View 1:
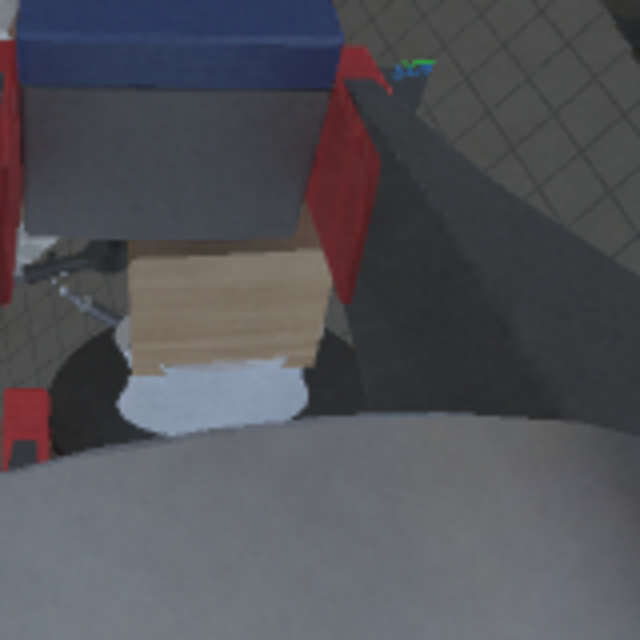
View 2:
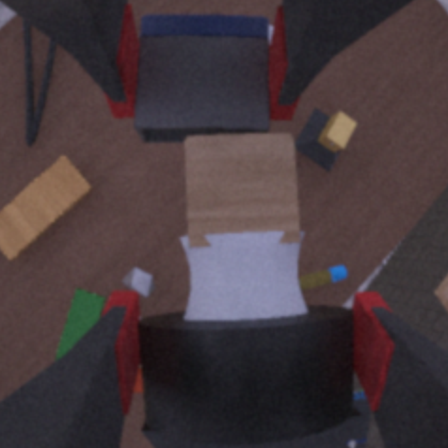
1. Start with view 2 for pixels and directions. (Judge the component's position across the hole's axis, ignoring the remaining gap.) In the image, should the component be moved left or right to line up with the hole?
Left
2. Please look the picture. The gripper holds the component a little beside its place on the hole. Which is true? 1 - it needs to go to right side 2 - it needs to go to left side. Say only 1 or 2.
2
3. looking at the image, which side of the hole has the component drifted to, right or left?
right
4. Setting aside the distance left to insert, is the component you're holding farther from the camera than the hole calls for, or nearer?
Nearer
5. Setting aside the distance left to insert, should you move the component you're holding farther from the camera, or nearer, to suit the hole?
Farther
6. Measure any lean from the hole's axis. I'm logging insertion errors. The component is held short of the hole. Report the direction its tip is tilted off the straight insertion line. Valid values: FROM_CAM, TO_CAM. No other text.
FROM_CAM
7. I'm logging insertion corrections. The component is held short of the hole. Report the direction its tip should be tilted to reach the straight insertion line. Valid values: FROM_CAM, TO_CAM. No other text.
TO_CAM
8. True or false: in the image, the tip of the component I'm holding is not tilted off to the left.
False
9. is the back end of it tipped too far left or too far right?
right
